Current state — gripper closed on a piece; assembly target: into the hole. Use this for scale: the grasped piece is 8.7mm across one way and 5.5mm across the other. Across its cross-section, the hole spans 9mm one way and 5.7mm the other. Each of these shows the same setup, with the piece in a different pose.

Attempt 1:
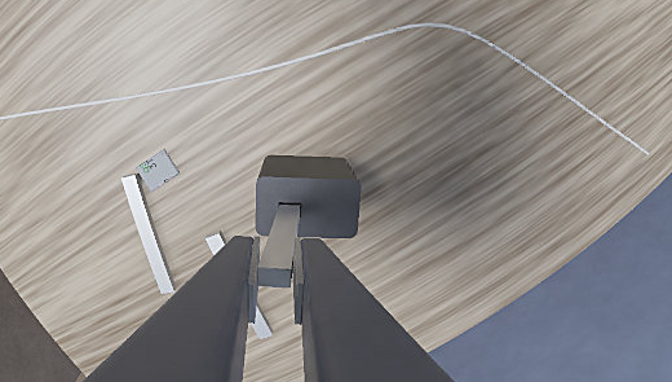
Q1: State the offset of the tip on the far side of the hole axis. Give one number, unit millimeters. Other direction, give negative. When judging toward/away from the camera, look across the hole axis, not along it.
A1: -0.1
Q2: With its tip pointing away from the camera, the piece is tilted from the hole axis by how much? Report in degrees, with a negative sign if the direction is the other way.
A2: 5
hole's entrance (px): x=289, y=209

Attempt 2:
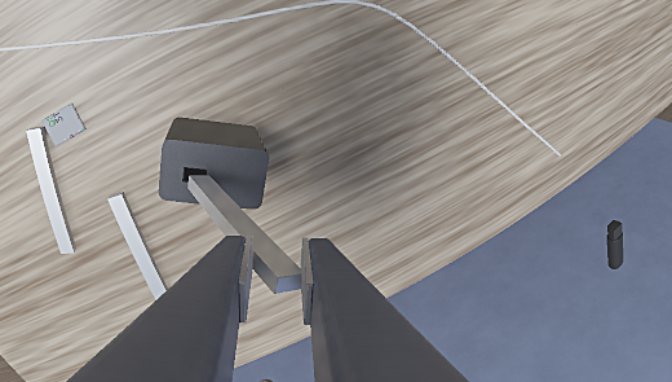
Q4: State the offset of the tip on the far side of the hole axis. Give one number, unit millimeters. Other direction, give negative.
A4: 0.1
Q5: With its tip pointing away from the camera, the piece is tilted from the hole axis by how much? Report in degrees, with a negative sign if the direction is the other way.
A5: -1
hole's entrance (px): x=194, y=175

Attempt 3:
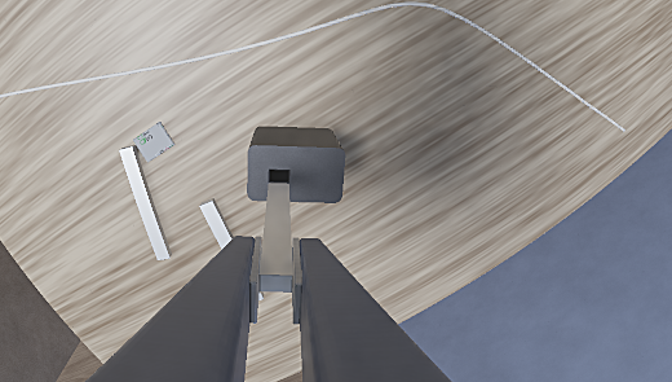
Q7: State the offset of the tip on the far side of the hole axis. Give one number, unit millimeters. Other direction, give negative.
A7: 0.0
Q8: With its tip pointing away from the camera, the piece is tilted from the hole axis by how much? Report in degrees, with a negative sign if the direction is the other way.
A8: 0
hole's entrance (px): x=279, y=176

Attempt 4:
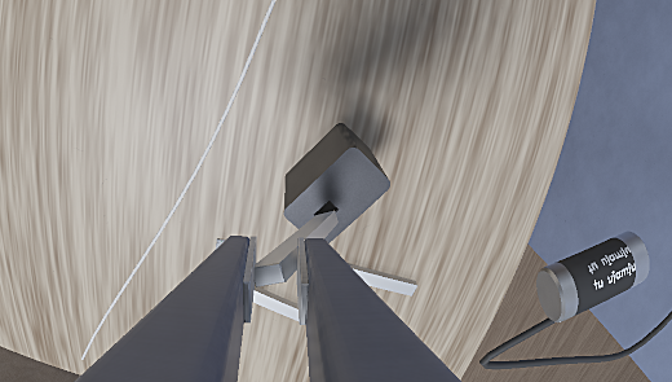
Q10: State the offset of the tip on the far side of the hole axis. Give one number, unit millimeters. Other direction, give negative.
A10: -2.2
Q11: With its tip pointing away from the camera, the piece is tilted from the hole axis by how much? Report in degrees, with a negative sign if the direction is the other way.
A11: 17
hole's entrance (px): x=326, y=212

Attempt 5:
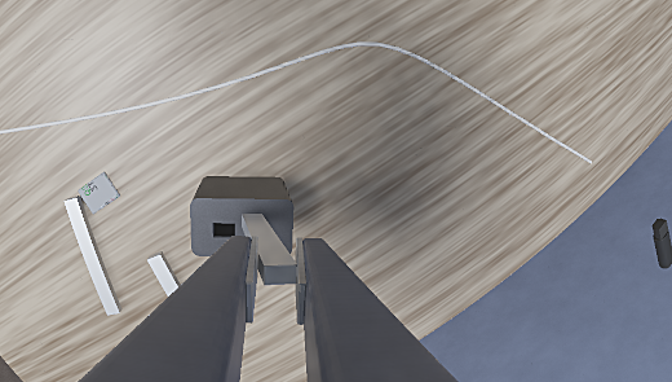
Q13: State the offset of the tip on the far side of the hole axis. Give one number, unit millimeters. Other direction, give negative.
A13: -6.7
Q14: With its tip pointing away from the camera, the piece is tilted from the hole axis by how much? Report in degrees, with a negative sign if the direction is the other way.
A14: 7
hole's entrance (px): x=224, y=230

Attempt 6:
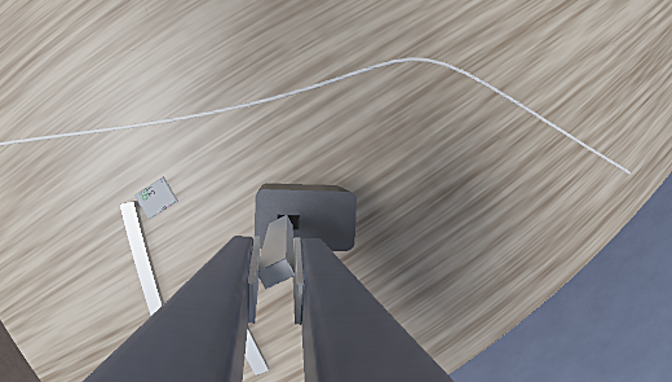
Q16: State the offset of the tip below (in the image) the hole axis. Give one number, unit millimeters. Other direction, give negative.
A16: 0.1
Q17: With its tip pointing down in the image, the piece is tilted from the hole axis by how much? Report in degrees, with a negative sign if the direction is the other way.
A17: -1
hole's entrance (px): x=288, y=222

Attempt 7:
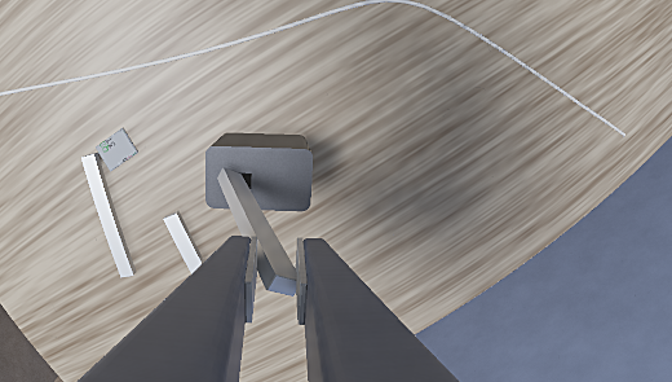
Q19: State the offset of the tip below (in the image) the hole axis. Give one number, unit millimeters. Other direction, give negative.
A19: -2.8
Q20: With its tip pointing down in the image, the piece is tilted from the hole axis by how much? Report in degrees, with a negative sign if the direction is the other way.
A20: -11
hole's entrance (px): x=239, y=180
